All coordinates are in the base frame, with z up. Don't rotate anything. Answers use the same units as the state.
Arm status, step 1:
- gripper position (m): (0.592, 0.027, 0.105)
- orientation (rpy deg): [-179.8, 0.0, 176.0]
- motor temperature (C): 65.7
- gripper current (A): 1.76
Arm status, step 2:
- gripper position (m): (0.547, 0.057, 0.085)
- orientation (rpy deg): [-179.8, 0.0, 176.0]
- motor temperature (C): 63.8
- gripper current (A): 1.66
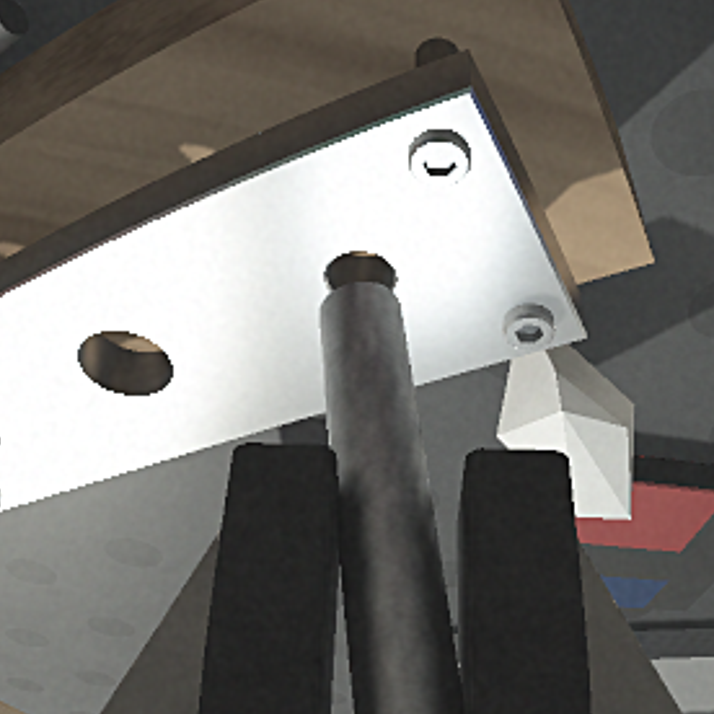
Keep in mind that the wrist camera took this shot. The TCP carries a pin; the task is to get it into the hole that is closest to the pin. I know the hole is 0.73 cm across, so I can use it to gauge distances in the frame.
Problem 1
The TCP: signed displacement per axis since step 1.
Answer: (-0.045, 0.030, -0.020)
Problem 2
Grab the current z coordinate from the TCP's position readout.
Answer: 0.085
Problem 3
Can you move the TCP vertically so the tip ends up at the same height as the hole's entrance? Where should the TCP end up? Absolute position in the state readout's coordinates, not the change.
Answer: (0.547, 0.057, 0.070)
